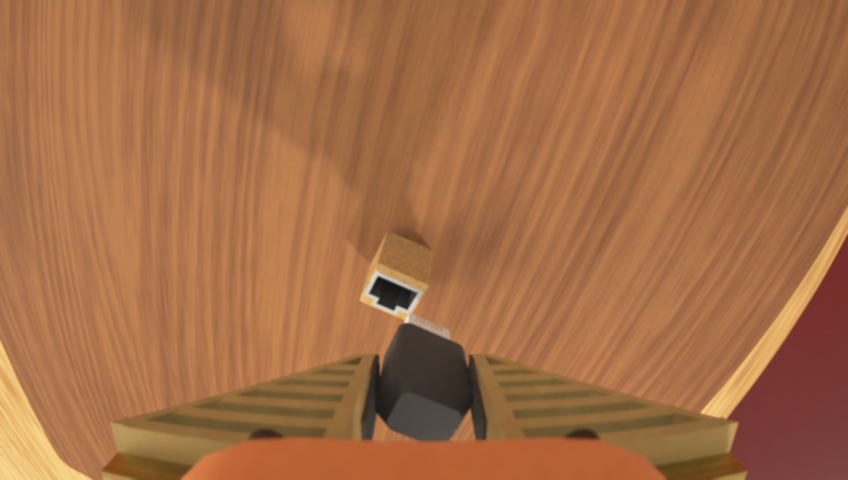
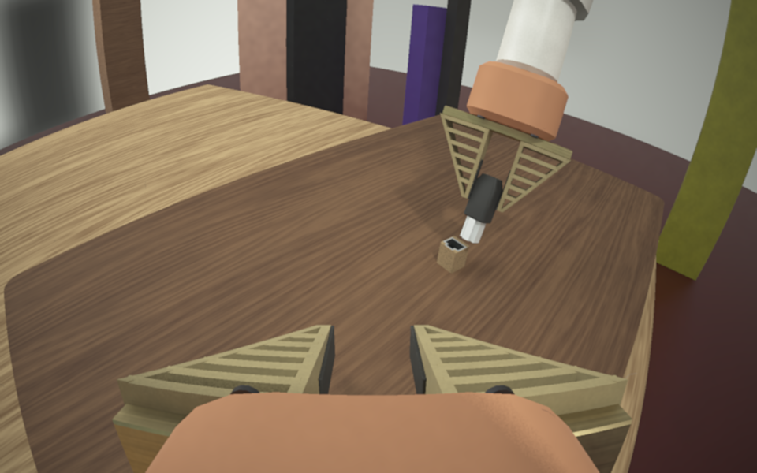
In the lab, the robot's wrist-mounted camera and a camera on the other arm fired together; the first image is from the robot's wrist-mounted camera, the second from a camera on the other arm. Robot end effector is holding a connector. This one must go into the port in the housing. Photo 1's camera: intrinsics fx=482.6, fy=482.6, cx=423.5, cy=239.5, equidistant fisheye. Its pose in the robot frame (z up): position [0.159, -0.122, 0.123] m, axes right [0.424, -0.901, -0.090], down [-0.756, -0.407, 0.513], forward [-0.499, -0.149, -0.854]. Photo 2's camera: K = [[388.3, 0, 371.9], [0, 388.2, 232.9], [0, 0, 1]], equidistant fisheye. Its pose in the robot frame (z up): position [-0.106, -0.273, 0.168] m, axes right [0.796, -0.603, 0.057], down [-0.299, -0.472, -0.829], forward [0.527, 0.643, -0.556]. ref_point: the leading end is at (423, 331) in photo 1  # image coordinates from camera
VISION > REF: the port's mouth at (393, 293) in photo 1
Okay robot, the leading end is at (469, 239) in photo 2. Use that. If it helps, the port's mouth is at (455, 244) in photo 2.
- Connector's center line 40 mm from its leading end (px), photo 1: (423, 409)
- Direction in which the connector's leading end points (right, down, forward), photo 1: [0.00, -0.19, 0.98]
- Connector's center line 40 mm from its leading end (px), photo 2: (490, 183)

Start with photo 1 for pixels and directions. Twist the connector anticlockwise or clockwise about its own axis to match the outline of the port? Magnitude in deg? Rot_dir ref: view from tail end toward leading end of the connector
Clockwise, 0.9°
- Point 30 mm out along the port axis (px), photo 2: (462, 206)
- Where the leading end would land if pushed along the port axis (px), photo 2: (466, 251)

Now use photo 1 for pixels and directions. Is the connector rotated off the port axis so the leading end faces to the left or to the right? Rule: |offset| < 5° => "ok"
ok

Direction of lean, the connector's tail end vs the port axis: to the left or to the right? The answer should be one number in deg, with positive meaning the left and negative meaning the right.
-1.7
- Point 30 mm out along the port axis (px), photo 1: (374, 371)

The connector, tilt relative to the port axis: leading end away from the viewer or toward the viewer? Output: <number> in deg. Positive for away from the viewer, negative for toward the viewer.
20.7

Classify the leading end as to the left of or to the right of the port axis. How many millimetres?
Right, 10.1 mm

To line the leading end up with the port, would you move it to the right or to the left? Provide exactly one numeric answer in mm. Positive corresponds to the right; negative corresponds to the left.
-10.1

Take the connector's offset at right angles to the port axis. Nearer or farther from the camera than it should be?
farther

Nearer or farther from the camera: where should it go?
nearer
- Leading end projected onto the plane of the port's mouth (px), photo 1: (427, 307)

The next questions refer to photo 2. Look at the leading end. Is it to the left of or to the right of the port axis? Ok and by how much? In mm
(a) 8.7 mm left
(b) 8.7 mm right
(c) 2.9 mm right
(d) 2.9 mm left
b

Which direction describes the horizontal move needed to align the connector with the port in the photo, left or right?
Left
